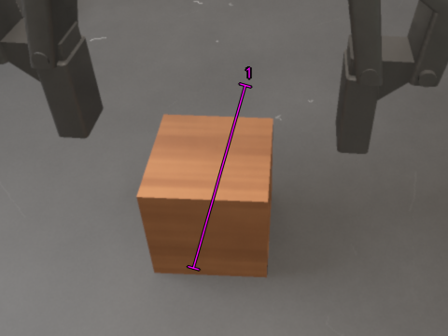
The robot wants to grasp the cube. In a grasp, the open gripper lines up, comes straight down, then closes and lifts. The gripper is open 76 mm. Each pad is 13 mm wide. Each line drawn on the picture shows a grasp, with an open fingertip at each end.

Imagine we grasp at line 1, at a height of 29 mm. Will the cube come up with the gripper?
Yes.
